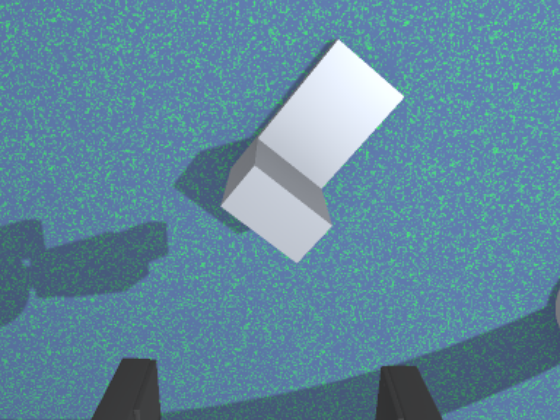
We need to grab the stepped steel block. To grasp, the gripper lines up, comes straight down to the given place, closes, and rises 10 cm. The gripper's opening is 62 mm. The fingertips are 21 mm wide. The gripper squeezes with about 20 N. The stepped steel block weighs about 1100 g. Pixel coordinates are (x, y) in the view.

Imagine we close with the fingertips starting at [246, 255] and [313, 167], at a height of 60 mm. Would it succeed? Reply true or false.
true
